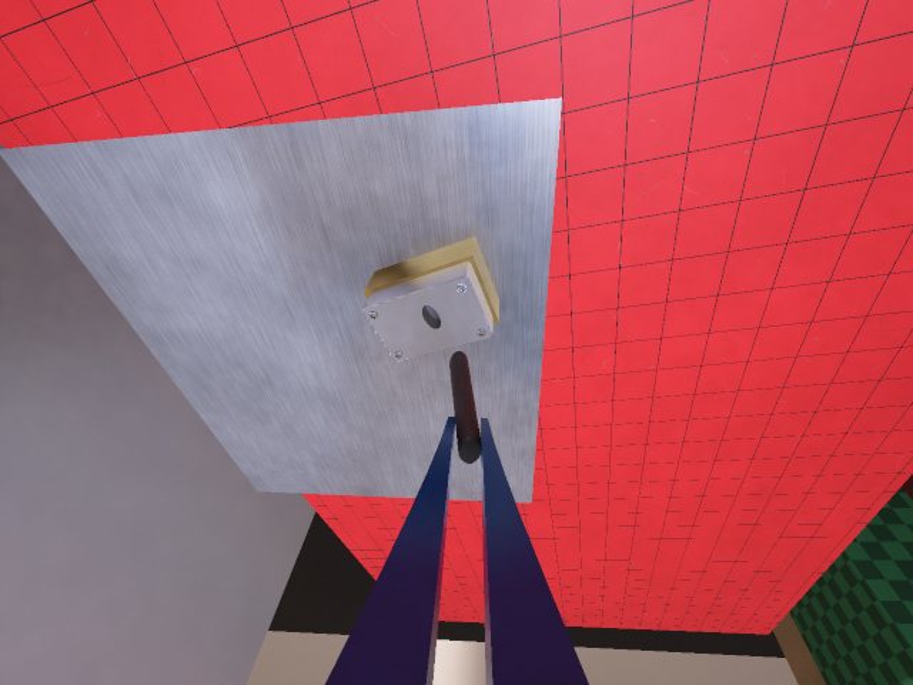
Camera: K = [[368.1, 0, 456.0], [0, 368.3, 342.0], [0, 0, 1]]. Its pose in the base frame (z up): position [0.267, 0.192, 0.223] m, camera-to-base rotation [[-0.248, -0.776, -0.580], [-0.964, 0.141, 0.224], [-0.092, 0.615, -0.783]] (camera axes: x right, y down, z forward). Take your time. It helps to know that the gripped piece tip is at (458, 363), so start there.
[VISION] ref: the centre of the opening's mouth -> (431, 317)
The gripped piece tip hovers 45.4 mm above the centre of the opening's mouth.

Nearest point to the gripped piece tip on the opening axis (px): (416, 375)
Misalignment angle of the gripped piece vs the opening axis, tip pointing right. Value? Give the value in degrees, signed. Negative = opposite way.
-10
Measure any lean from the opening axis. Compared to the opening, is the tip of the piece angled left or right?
Left.
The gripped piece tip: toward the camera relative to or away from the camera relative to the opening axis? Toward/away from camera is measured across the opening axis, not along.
Toward
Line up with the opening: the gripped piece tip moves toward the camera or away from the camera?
Away
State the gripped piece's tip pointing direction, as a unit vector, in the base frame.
[0.07, 0.16, -0.98]
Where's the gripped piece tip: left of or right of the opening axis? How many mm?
Right, 16.9 mm
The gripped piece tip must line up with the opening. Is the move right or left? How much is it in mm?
Left, 16.9 mm
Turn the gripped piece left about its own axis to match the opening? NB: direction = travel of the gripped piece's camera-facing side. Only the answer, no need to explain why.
Yes
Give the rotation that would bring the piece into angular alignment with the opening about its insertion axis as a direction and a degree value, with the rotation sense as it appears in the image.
anticlockwise 22 deg
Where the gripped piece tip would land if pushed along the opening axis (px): (466, 306)
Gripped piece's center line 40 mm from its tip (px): (469, 443)
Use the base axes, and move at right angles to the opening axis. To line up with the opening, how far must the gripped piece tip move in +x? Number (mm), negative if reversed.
-3.3
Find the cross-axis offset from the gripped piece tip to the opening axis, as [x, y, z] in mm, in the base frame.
[-3.3, 20.1, 0.0]
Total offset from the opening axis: 20.4 mm
